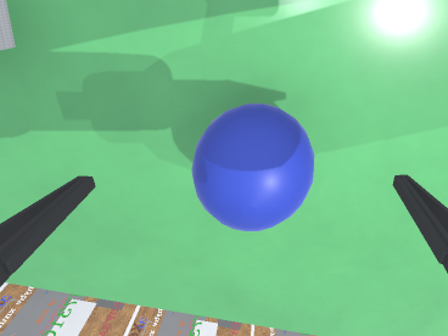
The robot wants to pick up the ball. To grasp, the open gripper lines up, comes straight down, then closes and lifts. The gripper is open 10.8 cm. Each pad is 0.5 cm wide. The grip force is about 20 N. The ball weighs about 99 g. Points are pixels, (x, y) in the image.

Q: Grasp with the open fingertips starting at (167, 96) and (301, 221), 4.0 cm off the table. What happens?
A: It's held firmly, and lifts cleanly.
